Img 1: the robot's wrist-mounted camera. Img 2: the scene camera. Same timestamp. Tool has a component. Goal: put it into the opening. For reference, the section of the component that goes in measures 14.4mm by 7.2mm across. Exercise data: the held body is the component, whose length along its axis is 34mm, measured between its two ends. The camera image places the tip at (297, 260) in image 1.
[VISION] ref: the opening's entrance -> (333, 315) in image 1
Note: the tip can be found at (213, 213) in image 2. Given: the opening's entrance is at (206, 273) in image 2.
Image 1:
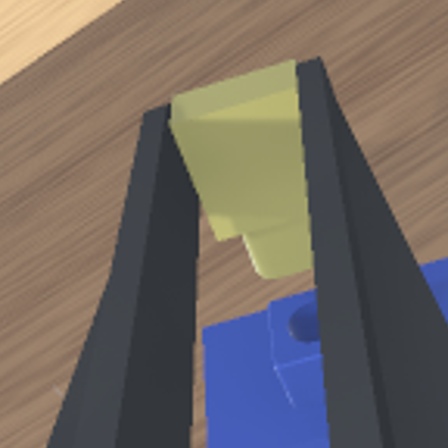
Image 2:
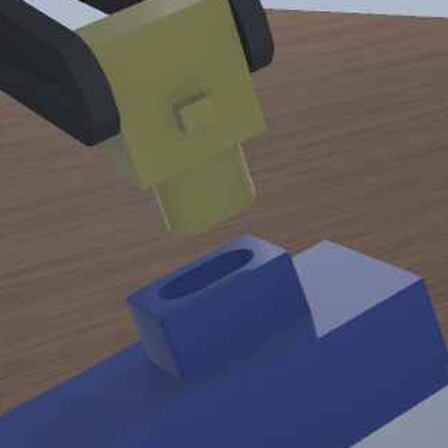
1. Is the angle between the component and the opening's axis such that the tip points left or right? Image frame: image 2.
Left
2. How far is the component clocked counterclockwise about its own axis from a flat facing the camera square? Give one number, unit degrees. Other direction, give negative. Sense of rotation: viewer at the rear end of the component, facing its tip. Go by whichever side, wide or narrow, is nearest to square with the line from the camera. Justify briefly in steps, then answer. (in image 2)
Across its tip, its midline runs from (174, 233) to (251, 194)
Square to the camera, that would run from (170, 228) to (255, 199)
So it's rolled about 19° counterclockwise
=> 19
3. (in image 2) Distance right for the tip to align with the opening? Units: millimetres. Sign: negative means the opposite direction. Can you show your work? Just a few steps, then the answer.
Tip at (213, 213), opening at (206, 273)
Gap along the axis ≈ 10.0 mm
Pushed straight in, it lands at (235, 271)
Its miss has a component of 27.7 px right
Scale that way ≈ 6.56 px/mm
Offset = 27.7 / 6.56 = 4.2 mm
=> -4.2
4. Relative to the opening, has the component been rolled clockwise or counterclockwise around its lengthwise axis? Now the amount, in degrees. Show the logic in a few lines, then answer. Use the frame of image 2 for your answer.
Across its tip, its midline runs from (174, 233) to (251, 194)
Matched to the opening, that would run from (174, 233) to (251, 194)
So it's rolled about 0°
=> 0°
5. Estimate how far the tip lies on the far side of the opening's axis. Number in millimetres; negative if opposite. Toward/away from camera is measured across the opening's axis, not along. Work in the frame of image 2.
-3.5
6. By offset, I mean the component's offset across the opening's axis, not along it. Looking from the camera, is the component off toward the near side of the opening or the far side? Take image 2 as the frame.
Near side
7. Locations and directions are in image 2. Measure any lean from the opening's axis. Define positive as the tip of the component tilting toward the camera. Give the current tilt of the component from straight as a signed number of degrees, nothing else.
-8
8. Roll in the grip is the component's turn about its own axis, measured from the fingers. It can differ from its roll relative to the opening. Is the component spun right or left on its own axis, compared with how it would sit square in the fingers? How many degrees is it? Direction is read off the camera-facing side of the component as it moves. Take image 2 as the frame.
0°
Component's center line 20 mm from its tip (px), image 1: (260, 163)
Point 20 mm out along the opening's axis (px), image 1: (299, 232)
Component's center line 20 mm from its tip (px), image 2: (174, 97)
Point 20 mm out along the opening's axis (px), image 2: (161, 158)
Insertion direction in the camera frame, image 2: [0.28, 0.91, 0.32]
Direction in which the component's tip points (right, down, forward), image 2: [0.20, 0.88, 0.43]
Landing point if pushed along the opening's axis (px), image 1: (314, 300)
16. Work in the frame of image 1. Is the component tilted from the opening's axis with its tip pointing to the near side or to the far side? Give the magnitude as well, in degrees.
8° to the near side
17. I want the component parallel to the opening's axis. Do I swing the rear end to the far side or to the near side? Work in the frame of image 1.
Near side
